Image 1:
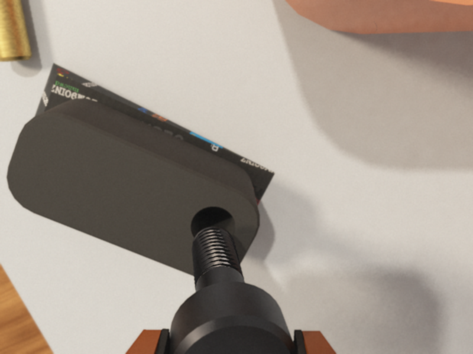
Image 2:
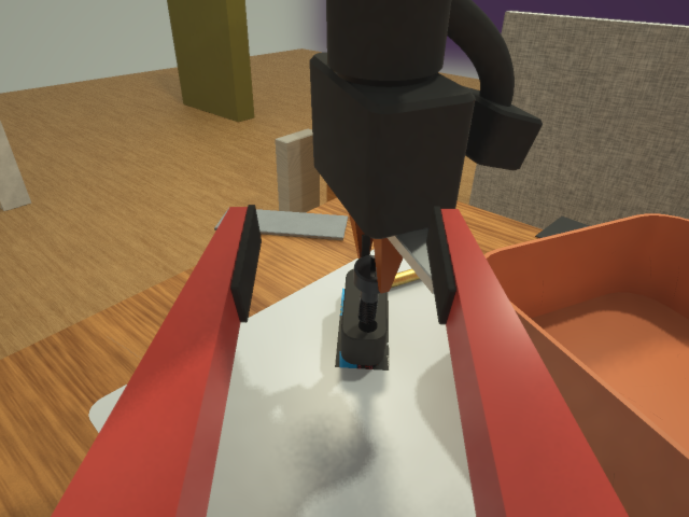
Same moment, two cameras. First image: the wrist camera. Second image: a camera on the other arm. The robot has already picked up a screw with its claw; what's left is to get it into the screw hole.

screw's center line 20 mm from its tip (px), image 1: [221, 293]
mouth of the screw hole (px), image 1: [213, 227]
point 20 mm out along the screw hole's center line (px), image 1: [212, 269]
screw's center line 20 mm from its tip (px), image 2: [369, 293]

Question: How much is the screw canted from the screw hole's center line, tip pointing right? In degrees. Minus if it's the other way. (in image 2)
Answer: -2.0

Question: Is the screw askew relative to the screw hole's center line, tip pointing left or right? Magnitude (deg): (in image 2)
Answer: left, 2.0°

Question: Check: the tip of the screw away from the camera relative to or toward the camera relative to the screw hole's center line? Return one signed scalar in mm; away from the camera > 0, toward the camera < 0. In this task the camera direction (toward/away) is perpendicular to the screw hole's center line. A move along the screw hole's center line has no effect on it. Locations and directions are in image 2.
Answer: -0.5
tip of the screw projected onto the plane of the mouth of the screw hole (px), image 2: [366, 325]
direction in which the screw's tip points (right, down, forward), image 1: [-0.13, -0.32, 0.94]
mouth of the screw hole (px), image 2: [367, 325]
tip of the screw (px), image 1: [213, 244]

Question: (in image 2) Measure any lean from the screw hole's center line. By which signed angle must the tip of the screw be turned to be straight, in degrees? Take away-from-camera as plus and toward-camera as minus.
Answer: -4.3°
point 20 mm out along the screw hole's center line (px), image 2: [369, 300]
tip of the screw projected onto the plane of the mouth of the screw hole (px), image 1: [213, 231]
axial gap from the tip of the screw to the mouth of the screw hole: 7.1 mm
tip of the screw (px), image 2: [366, 317]

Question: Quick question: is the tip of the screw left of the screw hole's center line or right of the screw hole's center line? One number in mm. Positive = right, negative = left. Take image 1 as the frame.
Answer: 0.0
